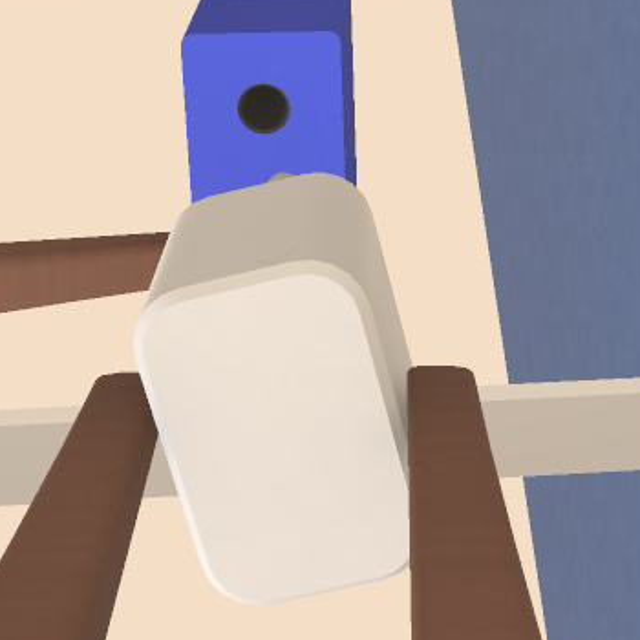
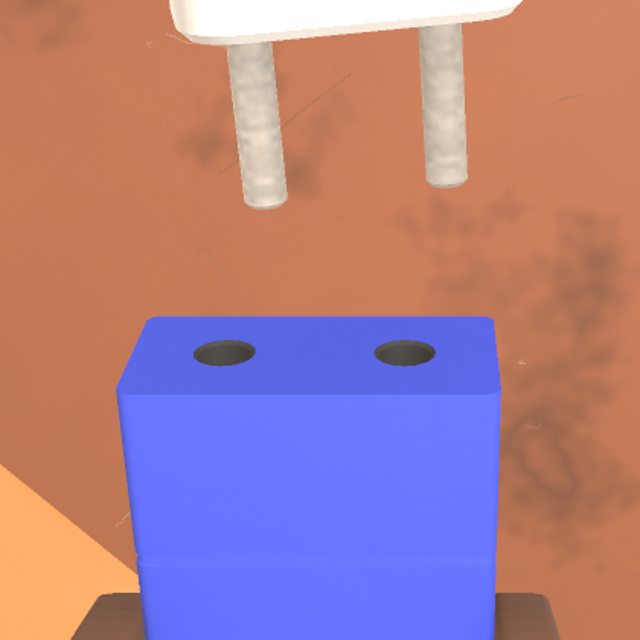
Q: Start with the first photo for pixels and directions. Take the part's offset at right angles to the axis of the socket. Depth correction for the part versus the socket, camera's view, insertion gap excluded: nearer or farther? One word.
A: nearer
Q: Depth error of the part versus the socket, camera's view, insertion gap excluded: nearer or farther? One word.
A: farther
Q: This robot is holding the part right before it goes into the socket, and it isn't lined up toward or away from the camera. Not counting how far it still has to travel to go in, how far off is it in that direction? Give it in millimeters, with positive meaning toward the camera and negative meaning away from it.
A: -4 mm
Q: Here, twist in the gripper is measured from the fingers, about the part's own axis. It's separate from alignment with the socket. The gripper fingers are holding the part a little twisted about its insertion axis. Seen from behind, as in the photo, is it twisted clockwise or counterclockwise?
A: Counterclockwise
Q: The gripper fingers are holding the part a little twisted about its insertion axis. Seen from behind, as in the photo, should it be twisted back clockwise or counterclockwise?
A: Clockwise
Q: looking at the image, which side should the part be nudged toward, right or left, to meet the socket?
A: left
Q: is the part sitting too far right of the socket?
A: yes
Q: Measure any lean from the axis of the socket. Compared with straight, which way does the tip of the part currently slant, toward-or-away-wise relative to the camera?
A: Away from the camera
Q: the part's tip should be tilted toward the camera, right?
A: yes
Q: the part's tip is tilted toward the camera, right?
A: no
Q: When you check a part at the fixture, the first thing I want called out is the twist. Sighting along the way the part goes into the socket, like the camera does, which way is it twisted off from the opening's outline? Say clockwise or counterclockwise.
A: counterclockwise
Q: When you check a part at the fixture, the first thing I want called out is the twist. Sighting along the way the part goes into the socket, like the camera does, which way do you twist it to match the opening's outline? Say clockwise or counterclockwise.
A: clockwise
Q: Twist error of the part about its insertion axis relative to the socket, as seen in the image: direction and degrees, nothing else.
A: counterclockwise 13°
